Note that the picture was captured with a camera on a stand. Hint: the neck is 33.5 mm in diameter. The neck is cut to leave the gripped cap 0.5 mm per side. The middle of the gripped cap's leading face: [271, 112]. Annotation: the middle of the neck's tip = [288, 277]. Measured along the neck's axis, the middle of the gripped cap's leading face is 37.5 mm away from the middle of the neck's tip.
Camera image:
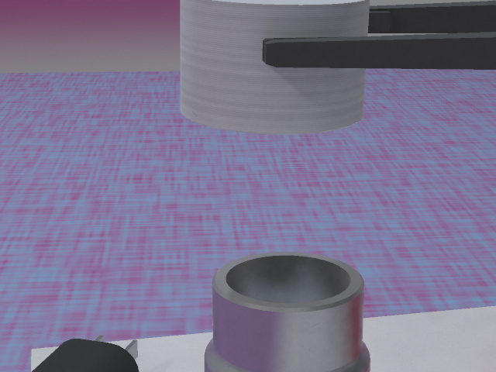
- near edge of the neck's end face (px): [288, 308]

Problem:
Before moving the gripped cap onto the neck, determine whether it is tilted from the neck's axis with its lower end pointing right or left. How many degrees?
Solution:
left, 1.4 deg

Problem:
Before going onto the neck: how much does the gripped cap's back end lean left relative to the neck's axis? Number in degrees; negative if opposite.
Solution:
-1.4
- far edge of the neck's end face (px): [287, 251]

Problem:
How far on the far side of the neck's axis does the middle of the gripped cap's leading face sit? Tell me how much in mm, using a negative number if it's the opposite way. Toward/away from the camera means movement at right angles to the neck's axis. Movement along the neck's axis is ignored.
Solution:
-1.5
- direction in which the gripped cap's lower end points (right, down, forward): [-0.02, 0.95, 0.30]

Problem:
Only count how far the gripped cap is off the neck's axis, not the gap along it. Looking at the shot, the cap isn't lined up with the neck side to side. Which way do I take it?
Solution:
Right
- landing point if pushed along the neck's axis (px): [270, 280]
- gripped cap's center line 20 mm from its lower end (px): [274, 14]
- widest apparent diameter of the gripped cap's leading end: 182 px
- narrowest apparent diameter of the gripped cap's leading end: 41 px
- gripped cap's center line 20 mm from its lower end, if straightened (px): [272, 14]
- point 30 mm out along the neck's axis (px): [289, 145]
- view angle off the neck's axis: 67.6 deg
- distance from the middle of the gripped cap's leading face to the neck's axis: 4.2 mm
